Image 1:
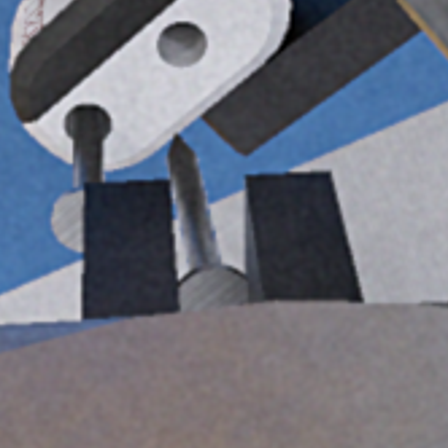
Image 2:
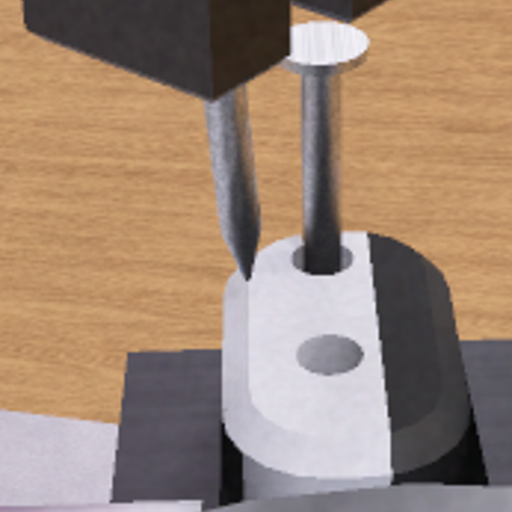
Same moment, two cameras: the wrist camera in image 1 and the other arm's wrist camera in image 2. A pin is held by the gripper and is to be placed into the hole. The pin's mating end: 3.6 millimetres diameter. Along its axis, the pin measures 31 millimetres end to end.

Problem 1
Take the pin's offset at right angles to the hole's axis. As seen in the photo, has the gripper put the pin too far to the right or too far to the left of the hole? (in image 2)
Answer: It has put it too far to the left.
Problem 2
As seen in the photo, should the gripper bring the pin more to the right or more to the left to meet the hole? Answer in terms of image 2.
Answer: It should bring it more to the right.
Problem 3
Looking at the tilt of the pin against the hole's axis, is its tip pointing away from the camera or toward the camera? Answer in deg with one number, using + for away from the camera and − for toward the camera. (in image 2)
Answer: 1.5
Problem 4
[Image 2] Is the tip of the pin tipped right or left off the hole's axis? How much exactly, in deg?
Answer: Right, 3.6°
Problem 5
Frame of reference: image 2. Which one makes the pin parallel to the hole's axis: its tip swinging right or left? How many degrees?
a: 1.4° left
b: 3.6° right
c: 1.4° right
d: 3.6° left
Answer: d
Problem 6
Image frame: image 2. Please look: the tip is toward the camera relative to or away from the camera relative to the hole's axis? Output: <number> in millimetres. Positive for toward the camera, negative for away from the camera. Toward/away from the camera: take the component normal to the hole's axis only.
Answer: -7
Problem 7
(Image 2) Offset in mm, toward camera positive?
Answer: -7 mm
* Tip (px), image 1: [176, 134]
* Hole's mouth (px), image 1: [182, 44]
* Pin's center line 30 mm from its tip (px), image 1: [211, 292]
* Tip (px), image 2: [247, 279]
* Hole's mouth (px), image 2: [329, 354]
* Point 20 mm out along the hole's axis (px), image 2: [328, 140]
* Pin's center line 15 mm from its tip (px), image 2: [228, 125]
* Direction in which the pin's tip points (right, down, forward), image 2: [0.10, 0.71, 0.69]
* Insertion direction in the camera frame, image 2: [0.04, 0.73, 0.68]
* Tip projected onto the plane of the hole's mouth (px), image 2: [248, 308]
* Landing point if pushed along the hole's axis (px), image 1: [174, 122]
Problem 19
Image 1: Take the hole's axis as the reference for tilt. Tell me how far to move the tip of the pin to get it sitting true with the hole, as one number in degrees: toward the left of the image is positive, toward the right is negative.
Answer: -3.3°
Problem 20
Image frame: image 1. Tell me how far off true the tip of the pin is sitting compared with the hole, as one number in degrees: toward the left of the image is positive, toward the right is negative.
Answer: 3.3°
